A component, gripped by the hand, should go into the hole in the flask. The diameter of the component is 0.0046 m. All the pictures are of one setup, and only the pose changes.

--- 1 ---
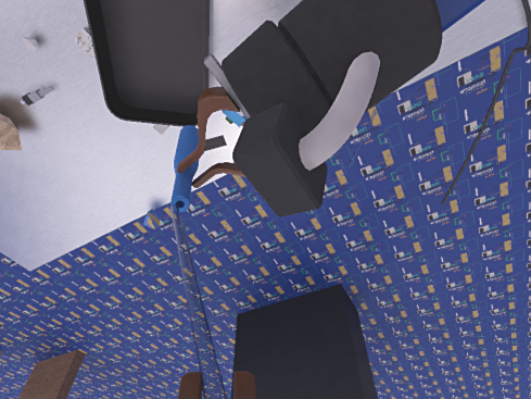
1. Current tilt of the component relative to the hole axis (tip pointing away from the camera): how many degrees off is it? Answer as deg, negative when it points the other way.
19
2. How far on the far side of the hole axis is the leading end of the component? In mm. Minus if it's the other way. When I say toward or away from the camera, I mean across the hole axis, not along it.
1.1
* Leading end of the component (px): (174, 207)
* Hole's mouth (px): (180, 204)
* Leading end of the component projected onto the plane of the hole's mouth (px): (175, 205)
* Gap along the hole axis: 2.9 mm

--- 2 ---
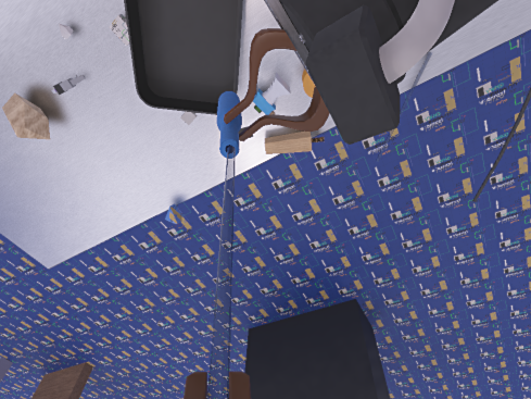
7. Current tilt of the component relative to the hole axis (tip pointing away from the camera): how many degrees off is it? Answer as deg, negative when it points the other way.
0
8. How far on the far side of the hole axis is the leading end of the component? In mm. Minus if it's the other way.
-0.9
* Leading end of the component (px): (231, 149)
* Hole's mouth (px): (229, 149)
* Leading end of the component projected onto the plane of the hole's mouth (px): (231, 147)
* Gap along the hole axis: 3.1 mm

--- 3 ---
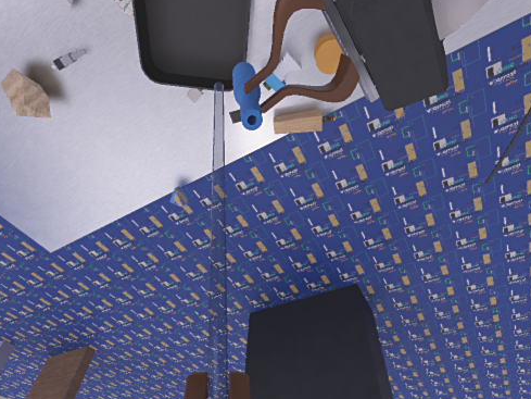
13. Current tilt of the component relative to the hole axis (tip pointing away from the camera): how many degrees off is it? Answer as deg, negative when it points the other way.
-12
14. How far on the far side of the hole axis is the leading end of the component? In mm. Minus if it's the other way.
-18.3
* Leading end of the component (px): (219, 86)
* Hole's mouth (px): (252, 120)
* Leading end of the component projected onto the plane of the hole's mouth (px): (219, 85)
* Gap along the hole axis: 2.6 mm

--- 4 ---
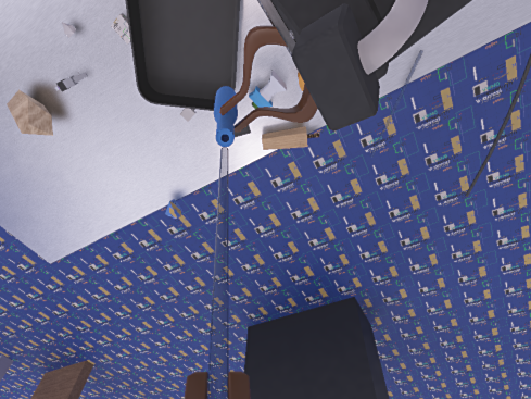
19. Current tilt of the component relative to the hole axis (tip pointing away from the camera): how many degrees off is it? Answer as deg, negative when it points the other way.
0
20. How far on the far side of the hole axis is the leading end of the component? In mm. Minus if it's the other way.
0.0
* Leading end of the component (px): (224, 150)
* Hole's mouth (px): (225, 138)
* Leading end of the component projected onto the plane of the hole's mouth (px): (225, 138)
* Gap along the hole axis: 20.5 mm

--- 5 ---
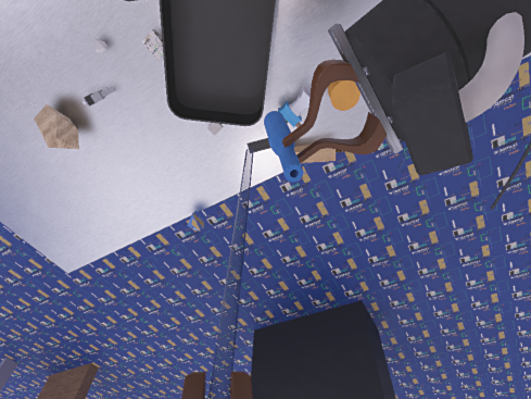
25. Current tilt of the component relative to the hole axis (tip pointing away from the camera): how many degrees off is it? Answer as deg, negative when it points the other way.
2
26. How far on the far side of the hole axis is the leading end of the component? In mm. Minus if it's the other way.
-23.1
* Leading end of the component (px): (249, 151)
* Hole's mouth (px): (294, 173)
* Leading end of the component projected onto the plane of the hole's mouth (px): (249, 148)
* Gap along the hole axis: 4.4 mm

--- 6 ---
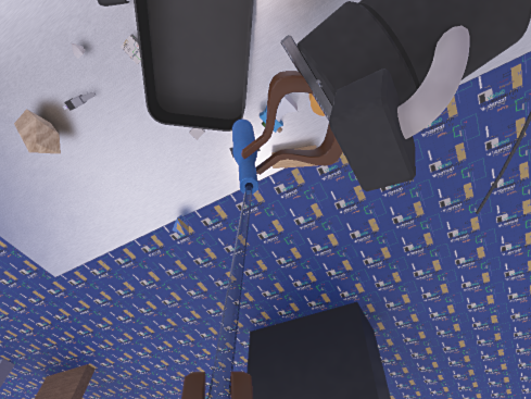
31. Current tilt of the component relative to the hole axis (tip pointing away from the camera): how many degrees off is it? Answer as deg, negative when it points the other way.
10
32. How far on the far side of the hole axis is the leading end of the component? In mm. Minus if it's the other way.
1.6
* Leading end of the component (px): (248, 189)
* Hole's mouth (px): (249, 186)
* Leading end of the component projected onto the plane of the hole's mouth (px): (248, 188)
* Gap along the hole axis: 0.6 mm
